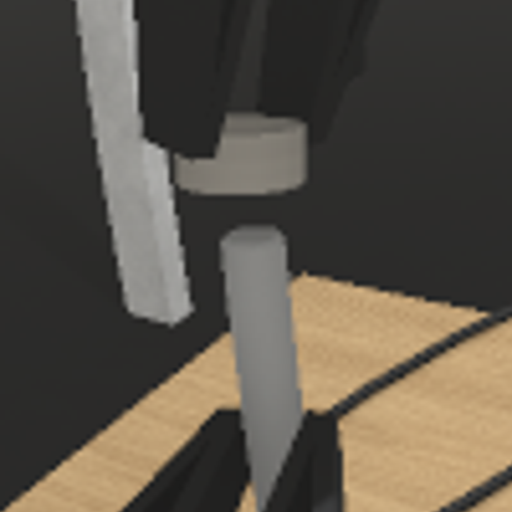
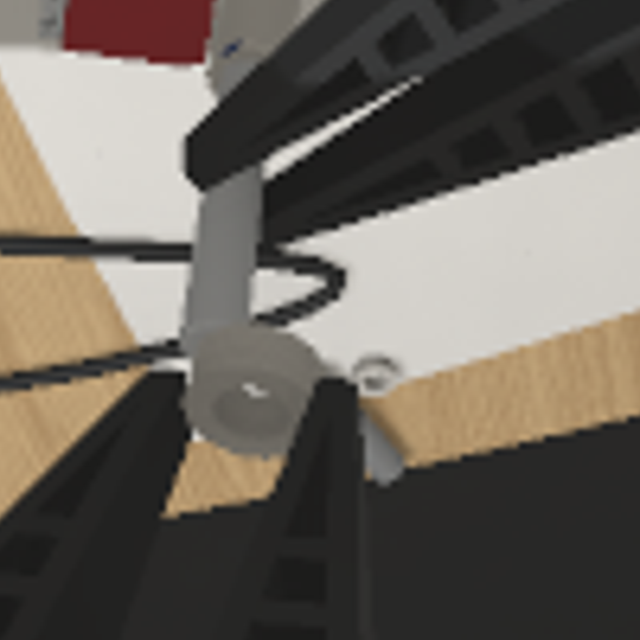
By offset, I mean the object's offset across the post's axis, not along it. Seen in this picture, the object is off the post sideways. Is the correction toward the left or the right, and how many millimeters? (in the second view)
Toward the left, 5.6 mm
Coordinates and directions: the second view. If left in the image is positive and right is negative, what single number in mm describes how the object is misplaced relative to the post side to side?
-5.6 mm
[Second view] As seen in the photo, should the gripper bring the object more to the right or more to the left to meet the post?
It should bring it more to the left.
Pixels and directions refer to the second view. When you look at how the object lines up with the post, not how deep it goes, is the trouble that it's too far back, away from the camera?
No
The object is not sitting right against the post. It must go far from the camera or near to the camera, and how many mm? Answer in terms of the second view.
Far from the camera, by 7.6 mm.
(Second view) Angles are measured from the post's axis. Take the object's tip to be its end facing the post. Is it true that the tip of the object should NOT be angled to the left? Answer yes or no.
no
